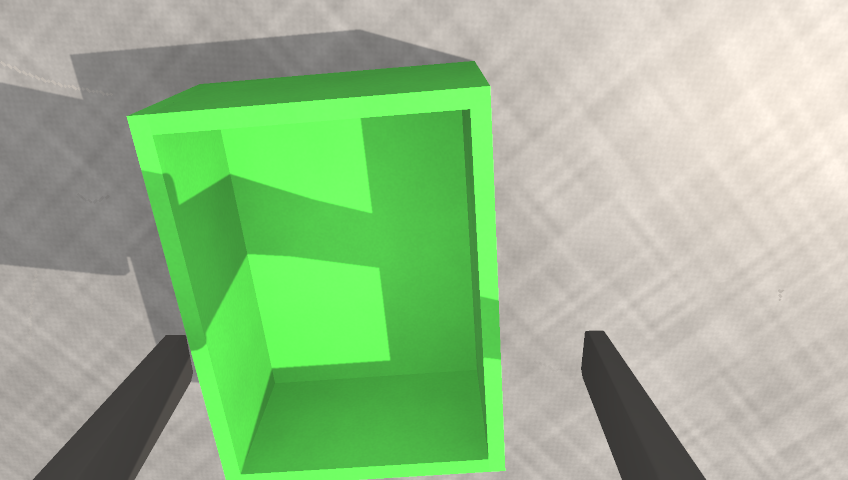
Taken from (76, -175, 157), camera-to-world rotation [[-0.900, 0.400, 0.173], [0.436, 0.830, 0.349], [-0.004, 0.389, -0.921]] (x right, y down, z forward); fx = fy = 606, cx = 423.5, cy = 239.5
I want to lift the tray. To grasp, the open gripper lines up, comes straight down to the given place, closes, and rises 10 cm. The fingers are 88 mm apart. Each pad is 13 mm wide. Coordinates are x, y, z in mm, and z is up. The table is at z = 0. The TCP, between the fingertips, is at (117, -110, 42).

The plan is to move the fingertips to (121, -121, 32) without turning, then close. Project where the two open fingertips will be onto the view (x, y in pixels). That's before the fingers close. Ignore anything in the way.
(164, 302) and (538, 298)

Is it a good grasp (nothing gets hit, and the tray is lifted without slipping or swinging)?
Yes

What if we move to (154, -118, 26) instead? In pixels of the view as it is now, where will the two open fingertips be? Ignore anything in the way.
(73, 351) and (418, 348)
